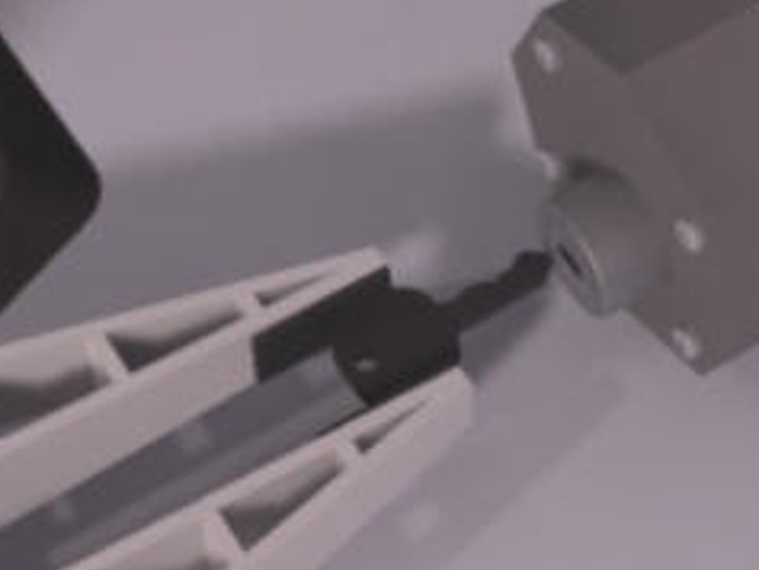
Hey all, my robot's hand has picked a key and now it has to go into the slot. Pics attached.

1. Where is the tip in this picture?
x=549, y=259
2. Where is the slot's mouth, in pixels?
x=570, y=261
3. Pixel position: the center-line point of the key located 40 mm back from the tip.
x=347, y=376
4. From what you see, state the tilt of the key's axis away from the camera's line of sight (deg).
73.7°
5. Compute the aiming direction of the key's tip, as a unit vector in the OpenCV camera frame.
[0.83, -0.45, 0.32]
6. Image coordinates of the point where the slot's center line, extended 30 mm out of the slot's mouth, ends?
x=416, y=346
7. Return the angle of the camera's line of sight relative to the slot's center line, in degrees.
73.4°
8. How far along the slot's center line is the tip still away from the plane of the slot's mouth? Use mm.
1.2 mm
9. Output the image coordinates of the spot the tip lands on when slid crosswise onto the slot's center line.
x=564, y=264
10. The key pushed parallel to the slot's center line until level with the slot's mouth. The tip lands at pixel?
x=555, y=256
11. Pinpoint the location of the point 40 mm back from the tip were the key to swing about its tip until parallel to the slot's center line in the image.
x=345, y=372
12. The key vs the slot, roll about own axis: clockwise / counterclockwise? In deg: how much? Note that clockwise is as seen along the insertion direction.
Unclear from this view: probably between 25.0° clockwise and 15.0° counterclockwise. A closer look or another angle would help.
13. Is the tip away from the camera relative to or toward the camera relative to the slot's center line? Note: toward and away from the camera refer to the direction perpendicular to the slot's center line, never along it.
Away
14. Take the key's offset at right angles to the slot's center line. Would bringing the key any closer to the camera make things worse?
No
